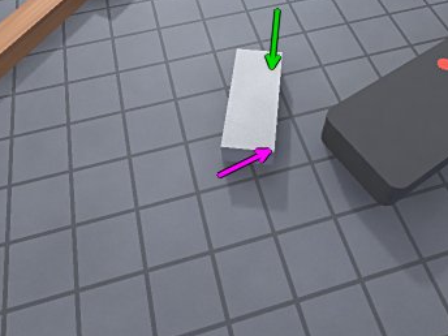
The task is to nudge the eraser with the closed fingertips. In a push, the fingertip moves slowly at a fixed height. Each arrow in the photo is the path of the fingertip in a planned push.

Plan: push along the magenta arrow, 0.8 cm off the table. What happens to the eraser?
It slides, and turns counterclockwise by about 15° (seen from above).
